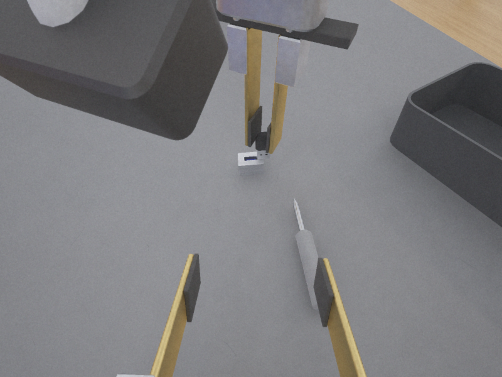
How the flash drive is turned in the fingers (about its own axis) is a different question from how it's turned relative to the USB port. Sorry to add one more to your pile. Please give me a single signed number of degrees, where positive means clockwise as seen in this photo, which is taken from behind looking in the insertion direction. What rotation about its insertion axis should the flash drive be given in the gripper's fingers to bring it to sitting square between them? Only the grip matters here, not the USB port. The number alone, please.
28

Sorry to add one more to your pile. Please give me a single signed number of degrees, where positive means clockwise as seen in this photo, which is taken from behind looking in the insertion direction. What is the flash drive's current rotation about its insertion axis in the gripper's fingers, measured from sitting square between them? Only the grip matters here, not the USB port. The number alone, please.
-28

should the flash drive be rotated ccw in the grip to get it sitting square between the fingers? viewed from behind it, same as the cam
no

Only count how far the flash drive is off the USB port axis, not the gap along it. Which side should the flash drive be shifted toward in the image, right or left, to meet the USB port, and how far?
Left, 12 mm
